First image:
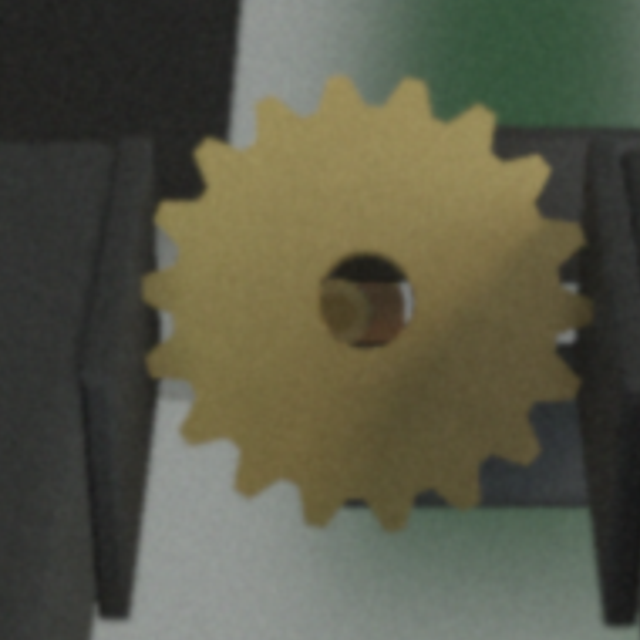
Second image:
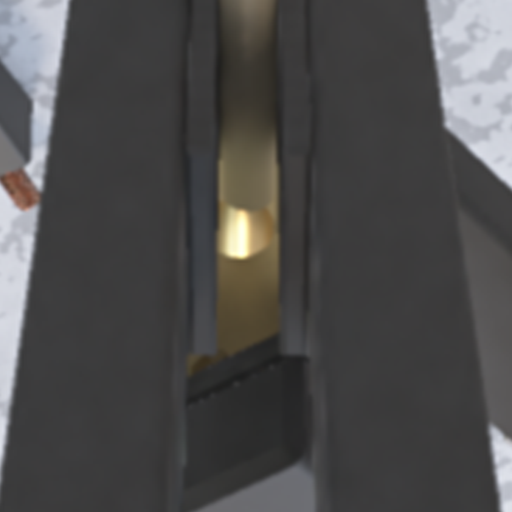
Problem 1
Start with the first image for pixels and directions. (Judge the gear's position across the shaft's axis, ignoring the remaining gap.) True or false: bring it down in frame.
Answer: True
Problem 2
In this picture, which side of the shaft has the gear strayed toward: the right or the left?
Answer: It has strayed toward the right.
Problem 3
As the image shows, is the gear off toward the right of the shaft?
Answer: Yes
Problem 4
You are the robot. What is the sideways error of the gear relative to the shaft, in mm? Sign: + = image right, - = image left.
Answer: +2.3 mm
